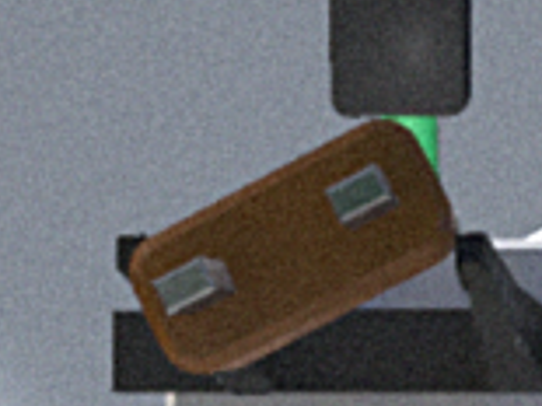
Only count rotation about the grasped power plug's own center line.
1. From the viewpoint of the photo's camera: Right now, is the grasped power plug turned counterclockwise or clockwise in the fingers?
counterclockwise

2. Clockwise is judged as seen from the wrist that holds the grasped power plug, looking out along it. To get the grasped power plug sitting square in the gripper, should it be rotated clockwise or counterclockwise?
counterclockwise

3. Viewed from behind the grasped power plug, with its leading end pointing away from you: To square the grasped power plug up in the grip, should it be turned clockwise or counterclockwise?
counterclockwise

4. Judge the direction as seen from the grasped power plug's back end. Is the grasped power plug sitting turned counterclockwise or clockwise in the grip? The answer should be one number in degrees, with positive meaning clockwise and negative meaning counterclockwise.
27

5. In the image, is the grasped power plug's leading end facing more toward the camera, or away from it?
toward
